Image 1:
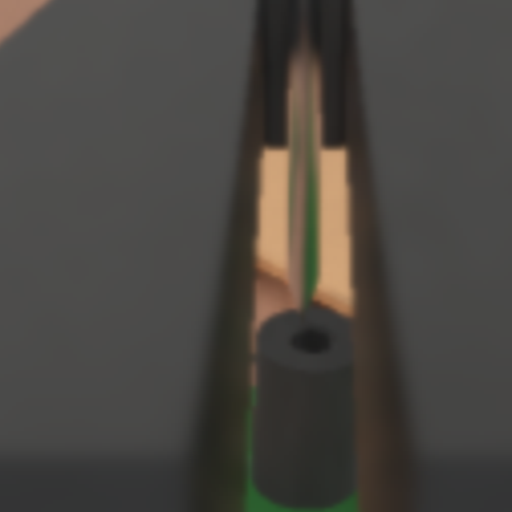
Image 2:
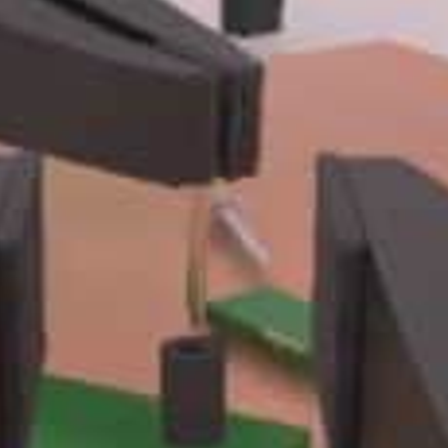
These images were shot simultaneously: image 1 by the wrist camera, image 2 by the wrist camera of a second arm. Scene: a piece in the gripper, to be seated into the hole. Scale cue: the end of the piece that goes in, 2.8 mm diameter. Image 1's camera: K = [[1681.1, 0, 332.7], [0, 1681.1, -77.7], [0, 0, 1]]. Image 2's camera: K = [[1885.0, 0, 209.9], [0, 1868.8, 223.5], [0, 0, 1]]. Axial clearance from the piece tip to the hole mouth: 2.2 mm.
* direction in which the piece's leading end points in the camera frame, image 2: [-0.04, 0.95, 0.31]
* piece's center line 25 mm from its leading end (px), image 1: (304, 54)
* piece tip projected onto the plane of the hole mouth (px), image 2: (194, 344)

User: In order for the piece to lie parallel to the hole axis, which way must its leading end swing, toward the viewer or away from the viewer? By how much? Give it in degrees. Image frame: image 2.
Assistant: away, 0.3°
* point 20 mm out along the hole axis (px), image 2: (192, 219)
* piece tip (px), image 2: (194, 330)
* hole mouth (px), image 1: (312, 338)
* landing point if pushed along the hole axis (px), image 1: (302, 343)
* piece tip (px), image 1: (303, 321)
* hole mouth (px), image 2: (193, 347)
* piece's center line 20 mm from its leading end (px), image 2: (200, 201)

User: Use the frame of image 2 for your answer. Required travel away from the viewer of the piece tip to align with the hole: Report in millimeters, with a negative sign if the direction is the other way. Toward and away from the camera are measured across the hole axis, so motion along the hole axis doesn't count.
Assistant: -1.2

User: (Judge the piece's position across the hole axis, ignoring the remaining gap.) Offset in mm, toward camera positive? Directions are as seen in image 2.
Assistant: -1.2 mm
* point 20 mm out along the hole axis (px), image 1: (323, 132)

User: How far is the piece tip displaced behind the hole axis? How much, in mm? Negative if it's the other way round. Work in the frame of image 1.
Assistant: -0.9

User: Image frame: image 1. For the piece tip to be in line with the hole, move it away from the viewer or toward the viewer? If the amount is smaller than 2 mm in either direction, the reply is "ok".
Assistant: ok
